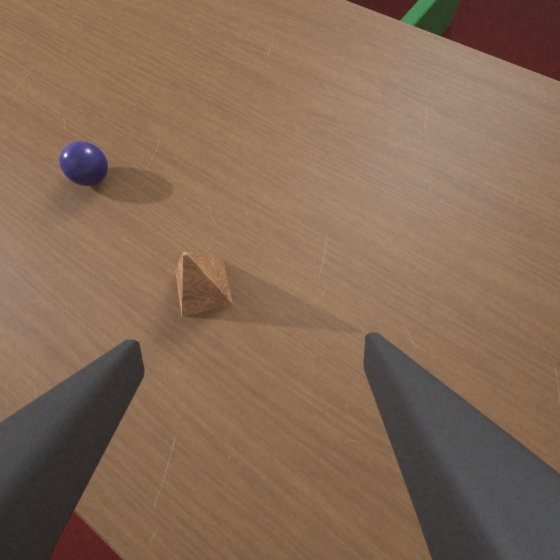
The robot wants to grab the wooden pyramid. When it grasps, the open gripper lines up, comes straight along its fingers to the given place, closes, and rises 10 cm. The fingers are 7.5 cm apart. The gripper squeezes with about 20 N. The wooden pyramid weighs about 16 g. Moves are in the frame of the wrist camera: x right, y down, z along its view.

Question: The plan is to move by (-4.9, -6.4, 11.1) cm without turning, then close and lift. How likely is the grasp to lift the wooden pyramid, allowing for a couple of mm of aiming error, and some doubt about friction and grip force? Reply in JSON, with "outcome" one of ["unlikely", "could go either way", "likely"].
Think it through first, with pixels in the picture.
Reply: Open fingertips: (133, 221) and (248, 218)
Their height above the table: 5.0 cm
Way in: clear.
Between the pads: nothing. They close 0.8 cm to the side of it.
Answer: {"outcome": "unlikely"}

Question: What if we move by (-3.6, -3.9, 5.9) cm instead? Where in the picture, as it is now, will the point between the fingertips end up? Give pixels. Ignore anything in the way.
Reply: (190, 251)

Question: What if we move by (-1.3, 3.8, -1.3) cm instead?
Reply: (207, 488)
